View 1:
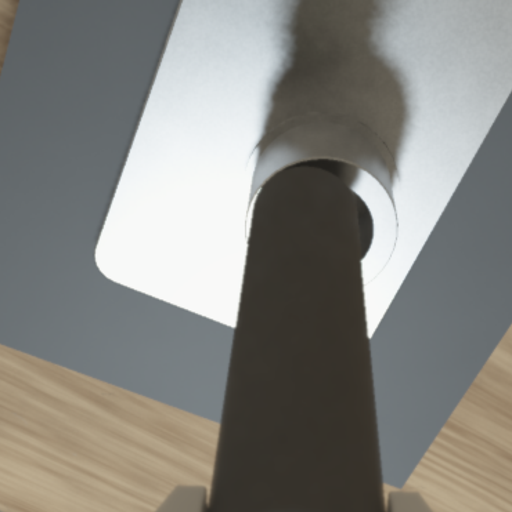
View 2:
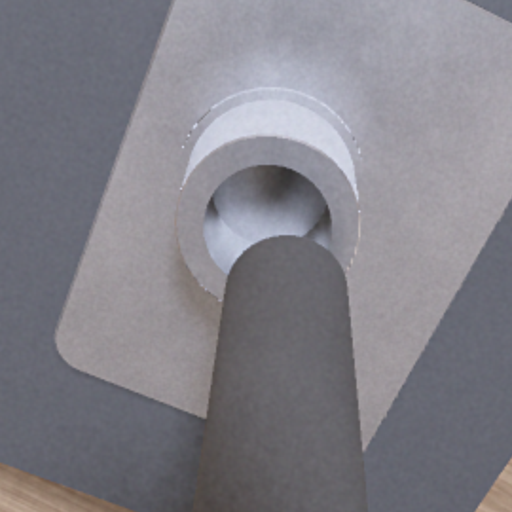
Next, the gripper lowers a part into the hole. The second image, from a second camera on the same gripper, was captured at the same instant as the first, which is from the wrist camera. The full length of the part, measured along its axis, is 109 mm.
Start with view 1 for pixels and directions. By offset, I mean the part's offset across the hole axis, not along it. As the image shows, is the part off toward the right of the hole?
No
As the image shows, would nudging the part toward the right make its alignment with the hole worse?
No
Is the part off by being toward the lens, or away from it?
Toward the lens, 8.4 mm.
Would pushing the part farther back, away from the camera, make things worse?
No
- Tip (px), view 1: (304, 217)
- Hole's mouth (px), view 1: (321, 231)
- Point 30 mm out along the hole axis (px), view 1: (321, 291)
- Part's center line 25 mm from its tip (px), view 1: (303, 268)
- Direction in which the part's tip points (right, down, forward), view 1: [0.03, -0.56, 0.83]
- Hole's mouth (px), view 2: (267, 228)
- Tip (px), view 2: (286, 294)
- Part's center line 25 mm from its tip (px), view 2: (284, 354)
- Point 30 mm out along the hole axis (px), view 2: (263, 292)
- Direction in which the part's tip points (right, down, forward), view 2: [0.03, -0.56, 0.83]
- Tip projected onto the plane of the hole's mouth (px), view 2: (287, 270)
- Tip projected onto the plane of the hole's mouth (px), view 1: (305, 197)
